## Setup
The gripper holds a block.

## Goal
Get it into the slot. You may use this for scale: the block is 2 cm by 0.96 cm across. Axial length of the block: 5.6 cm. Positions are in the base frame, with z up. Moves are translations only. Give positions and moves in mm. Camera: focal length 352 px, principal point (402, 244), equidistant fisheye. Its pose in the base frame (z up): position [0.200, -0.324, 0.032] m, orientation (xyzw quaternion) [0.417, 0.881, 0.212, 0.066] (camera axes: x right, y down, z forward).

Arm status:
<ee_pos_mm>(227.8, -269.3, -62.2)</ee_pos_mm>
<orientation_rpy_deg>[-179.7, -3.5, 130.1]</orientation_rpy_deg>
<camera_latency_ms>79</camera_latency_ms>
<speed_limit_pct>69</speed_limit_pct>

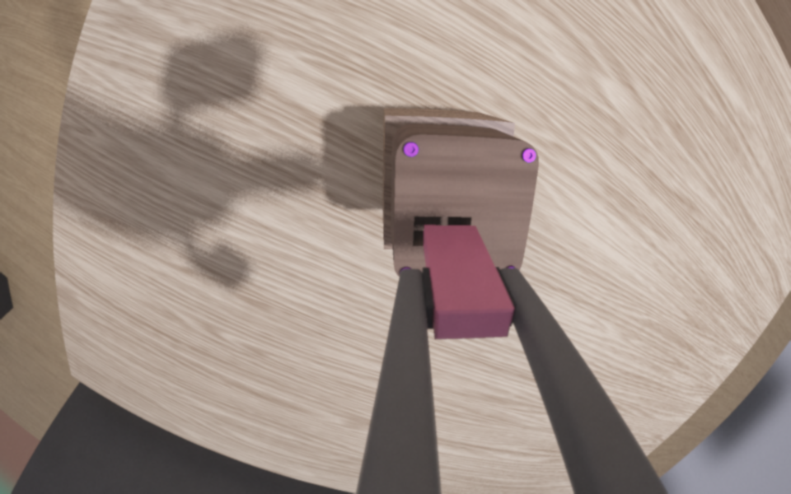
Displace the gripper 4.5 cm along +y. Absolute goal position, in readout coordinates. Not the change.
(227.8, -224.3, -62.2)

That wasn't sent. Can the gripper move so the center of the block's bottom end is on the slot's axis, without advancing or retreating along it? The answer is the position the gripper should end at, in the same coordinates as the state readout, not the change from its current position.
(229.3, -270.4, -62.2)
